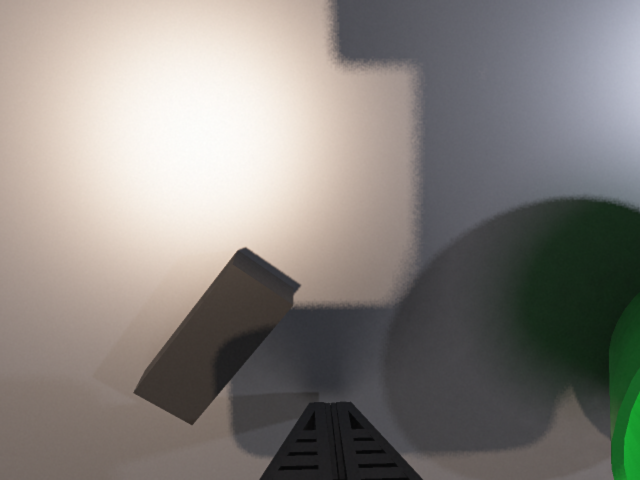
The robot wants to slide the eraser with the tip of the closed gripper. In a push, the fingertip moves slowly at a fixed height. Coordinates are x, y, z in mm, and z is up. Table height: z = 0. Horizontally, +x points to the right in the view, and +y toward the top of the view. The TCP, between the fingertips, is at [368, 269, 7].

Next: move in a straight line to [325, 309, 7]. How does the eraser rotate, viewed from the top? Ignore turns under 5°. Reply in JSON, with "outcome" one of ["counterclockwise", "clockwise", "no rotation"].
{"outcome": "counterclockwise"}

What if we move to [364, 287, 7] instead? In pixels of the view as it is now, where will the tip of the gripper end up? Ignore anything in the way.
[318, 368]
